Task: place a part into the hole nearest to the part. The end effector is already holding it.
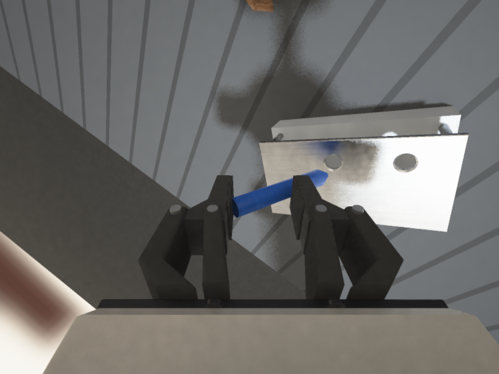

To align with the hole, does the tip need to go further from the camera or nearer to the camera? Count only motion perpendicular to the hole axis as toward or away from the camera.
nearer
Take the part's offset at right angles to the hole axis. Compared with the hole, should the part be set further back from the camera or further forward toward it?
Further forward
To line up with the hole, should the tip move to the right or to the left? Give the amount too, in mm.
0.9 mm right
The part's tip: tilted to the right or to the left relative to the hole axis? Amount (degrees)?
33° right
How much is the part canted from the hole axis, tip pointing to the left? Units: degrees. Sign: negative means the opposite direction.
-33
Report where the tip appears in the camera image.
(326, 174)
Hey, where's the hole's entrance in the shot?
(332, 162)
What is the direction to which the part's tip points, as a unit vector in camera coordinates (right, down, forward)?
[0.86, -0.28, 0.43]
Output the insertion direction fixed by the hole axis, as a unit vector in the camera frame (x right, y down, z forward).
[0.43, -0.50, 0.75]
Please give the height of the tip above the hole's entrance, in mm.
13.8
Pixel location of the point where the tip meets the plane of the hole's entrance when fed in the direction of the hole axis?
(330, 165)
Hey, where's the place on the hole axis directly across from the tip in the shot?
(328, 172)
